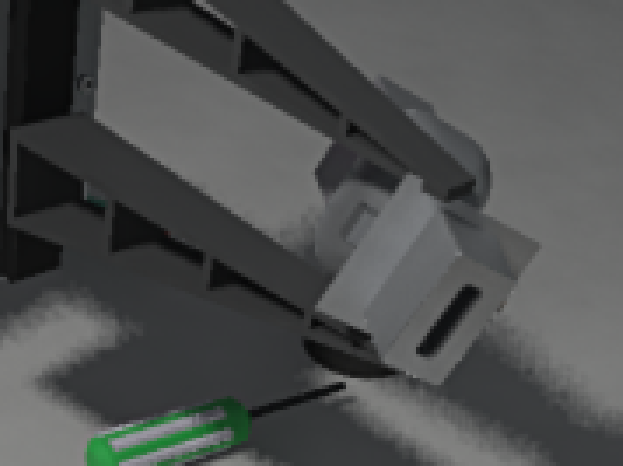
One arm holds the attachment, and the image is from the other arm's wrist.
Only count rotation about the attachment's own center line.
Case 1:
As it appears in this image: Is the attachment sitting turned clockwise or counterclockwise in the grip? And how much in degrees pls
21° clockwise
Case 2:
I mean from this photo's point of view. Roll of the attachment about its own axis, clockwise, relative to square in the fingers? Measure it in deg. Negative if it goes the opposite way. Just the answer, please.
+21
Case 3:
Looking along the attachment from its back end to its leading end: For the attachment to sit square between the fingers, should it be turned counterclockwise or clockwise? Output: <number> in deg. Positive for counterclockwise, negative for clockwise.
-21
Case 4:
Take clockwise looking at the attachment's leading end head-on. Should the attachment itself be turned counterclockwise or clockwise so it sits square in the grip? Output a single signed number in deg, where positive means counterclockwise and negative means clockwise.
+21
